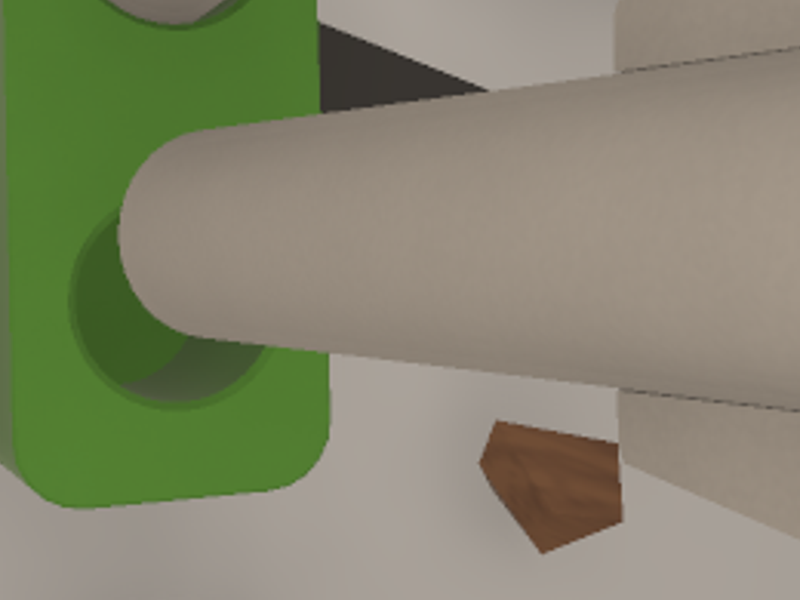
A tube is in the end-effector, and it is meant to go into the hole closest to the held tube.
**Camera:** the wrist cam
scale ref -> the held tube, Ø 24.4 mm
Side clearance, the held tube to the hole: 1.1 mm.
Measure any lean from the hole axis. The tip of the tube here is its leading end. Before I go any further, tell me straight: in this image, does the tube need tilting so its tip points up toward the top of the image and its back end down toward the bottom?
No

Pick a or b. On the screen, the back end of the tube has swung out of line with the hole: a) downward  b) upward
a

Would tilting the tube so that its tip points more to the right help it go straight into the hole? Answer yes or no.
yes

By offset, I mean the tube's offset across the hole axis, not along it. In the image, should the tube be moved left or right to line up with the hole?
Right

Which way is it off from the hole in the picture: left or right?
Left

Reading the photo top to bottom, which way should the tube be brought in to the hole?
Toward the bottom
